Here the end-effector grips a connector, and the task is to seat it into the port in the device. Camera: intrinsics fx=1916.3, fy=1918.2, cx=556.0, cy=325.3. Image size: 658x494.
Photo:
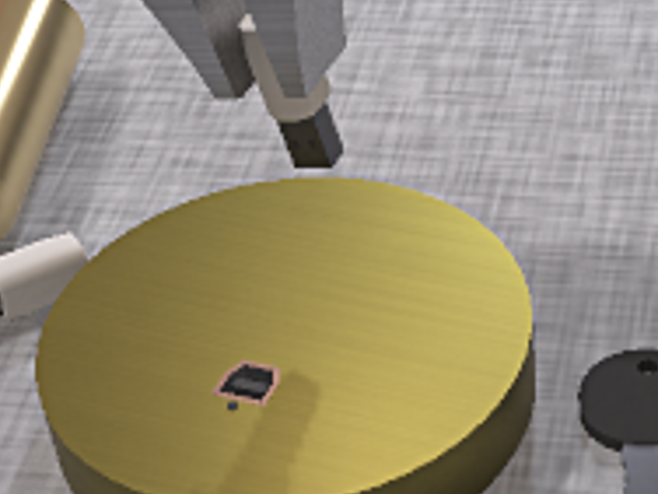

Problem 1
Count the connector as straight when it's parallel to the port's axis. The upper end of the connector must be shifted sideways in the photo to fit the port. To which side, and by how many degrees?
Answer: Right, 11°

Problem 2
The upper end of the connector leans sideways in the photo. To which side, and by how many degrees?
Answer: Left, 11°

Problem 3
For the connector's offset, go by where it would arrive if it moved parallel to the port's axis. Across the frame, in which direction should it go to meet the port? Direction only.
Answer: left

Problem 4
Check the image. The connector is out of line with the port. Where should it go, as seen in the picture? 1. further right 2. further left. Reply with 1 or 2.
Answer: 2

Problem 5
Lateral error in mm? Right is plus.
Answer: 20 mm

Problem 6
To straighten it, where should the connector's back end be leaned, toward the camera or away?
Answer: It should be leaned toward the camera.

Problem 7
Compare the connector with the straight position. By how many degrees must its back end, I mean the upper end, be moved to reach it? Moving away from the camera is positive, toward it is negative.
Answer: -7°

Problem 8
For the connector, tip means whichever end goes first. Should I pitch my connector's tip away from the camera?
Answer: Yes.

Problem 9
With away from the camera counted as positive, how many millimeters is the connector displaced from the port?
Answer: 33 mm

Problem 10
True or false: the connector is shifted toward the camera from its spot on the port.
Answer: False

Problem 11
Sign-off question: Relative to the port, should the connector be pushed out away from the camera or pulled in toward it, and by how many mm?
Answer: In toward the camera, 33 mm
